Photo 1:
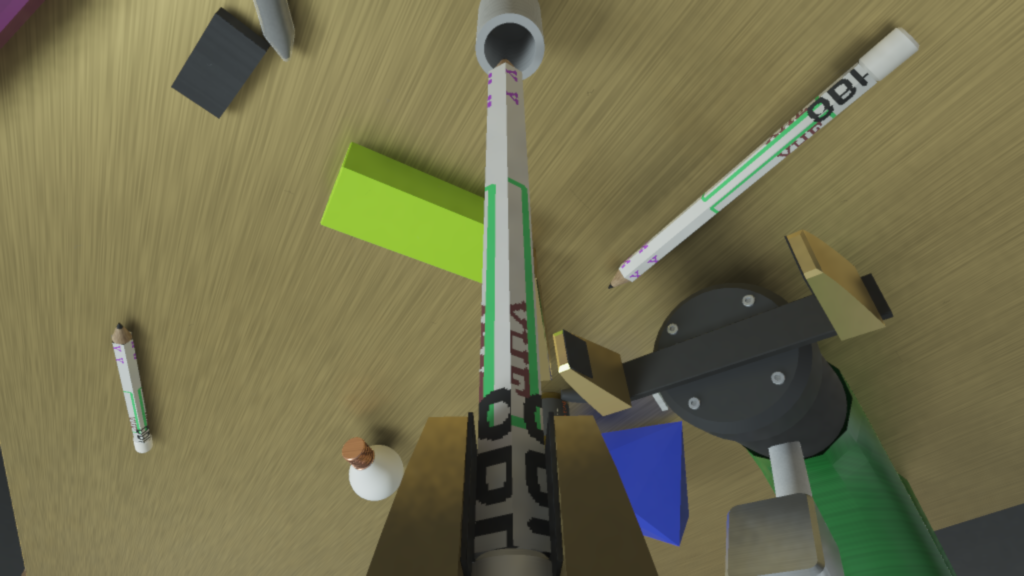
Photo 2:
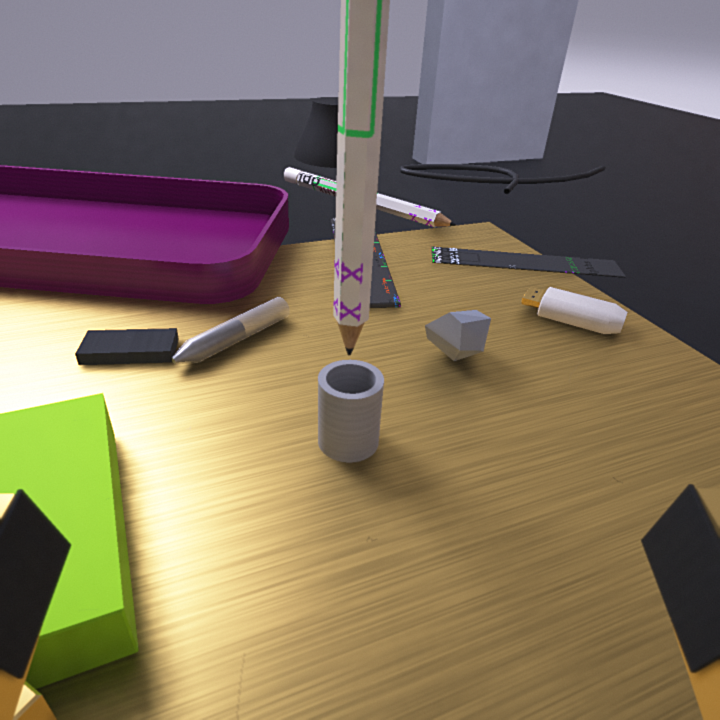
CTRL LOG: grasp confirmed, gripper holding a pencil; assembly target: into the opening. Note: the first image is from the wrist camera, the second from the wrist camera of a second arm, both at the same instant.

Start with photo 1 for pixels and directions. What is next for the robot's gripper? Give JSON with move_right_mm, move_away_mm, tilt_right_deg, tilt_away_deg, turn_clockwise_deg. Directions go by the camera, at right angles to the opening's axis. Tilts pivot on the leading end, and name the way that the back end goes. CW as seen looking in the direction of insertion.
{"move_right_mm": 1.5, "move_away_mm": 0.6, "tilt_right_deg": 0, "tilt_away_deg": 0, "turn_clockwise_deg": 0}
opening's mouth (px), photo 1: [510, 49]
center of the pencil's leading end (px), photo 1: [504, 59]
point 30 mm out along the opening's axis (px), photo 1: [510, 99]
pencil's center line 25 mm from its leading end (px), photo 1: [505, 103]
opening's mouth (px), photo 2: [351, 378]
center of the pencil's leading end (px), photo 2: [349, 354]
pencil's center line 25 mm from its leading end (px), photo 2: [352, 280]
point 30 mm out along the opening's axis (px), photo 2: [354, 292]
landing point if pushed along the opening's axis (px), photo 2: [348, 375]
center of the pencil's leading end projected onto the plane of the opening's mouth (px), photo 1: [504, 47]
